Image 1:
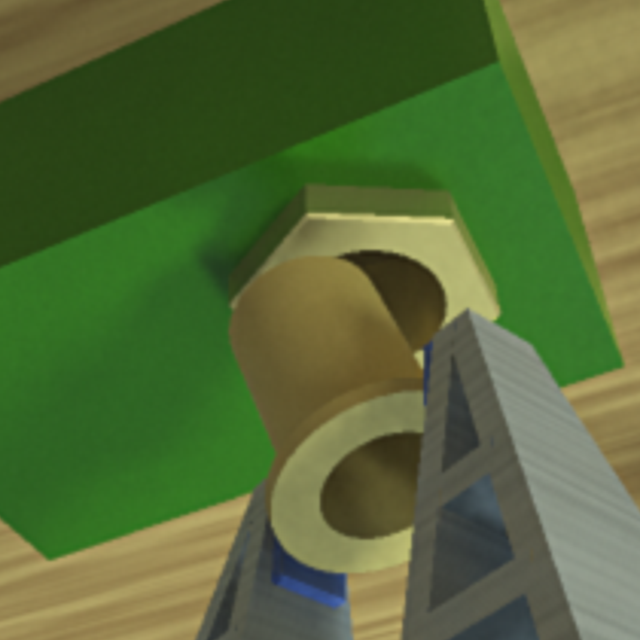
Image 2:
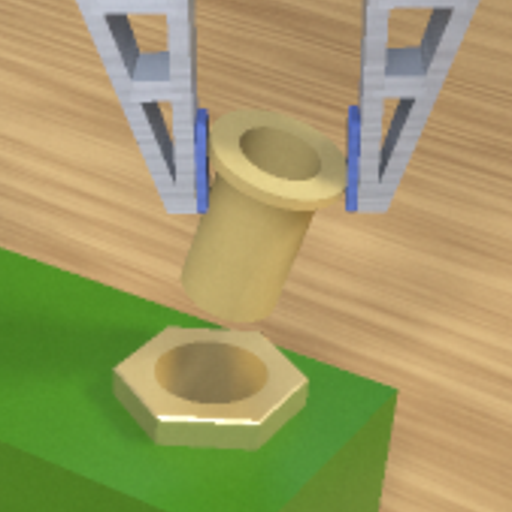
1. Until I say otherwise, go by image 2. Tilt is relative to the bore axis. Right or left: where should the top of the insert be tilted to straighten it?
left
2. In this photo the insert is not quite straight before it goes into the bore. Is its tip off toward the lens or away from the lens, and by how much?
Away from the lens, 8.3°
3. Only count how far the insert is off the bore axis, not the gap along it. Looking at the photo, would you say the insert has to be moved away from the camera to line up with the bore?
No
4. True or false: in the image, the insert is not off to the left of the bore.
True
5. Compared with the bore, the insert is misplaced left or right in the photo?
Right
